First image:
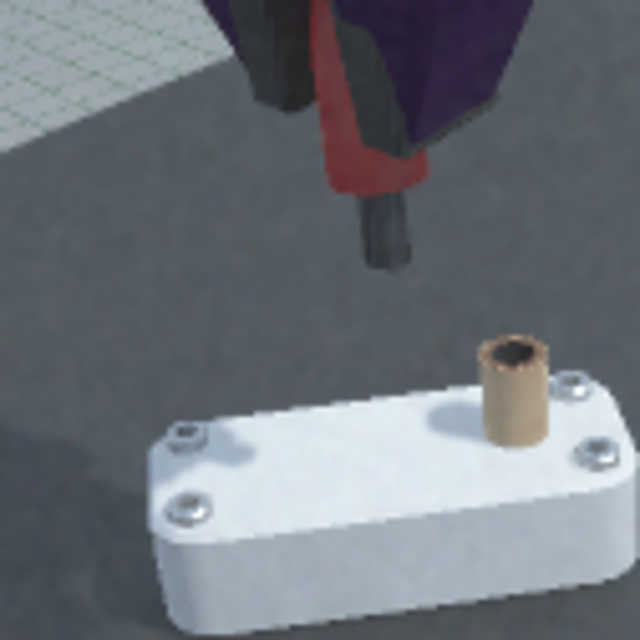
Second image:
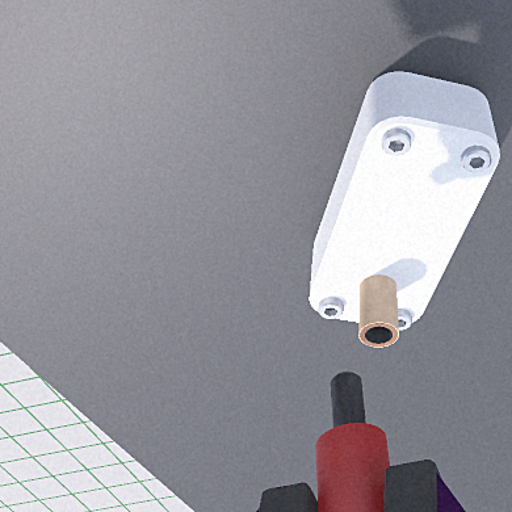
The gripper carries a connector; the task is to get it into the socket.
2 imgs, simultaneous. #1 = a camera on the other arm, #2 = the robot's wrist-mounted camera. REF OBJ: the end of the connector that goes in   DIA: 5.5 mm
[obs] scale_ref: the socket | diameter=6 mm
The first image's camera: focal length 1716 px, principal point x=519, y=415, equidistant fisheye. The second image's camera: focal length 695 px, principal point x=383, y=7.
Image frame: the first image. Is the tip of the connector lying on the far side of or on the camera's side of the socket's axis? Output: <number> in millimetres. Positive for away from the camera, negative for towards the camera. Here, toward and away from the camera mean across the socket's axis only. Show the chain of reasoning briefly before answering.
The first image: leading end at x=389, y=266, socket at x=513, y=353
The second image: leading end at x=345, y=377, socket at x=378, y=335
Let g be the gap along the axis, d the offset away from the first image's camera, and s the offset to the right in the first image
s ≈ -14.4 mm
In the first image it looks 10.8 mm out along the axis: 0.86 g + 0.51 d + 0.02 s = 10.8
In the second image it looks -6.0 mm across the axis (right is positive): 0.92 d - 0.39 s = -6.0
Solving: g = 20.4 mm, d = -12.6 mm
Answer: -12.6
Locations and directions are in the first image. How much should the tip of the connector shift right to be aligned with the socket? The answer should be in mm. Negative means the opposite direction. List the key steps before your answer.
Leading end at x=389, y=266, socket at x=513, y=353
Gap along the axis ≈ 20.4 mm
Pushed straight in, it lands at x=402, y=414
Its miss has a component of 114.7 px left
Scale that way ≈ 7.98 px/mm
Offset = 114.7 / 7.98 = 14.4 mm
Answer: 14.4
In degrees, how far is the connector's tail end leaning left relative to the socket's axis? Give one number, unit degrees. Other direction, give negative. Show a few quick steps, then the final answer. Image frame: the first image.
Leading end at x=389, y=266
10 mm back along its center line: x=379, y=185
If it were straight, that would be at x=382, y=189
The difference has a component of 2.9 px left
At about 8.79 px/mm, that's 2.9 / 8.79 = 0.3 mm
Its tail end leans asin(0.3 / 10) = 2° that way, so its leading end points right
Answer: 2
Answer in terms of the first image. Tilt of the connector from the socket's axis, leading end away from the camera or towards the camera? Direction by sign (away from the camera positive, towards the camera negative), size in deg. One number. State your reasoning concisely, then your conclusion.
If it were straight, the connector would be seen about 62° from end-on
It's seen about 68° from end-on
Its tail end leans 68 - 62 = 6° away from the camera, so its leading end points towards the camera
Answer: -6
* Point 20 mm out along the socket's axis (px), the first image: x=506, y=213
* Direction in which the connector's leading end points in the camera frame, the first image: [0.08, 0.89, 0.45]
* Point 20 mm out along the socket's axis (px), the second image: x=380, y=431
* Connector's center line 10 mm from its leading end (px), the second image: x=350, y=436
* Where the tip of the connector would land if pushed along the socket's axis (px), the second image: x=348, y=279
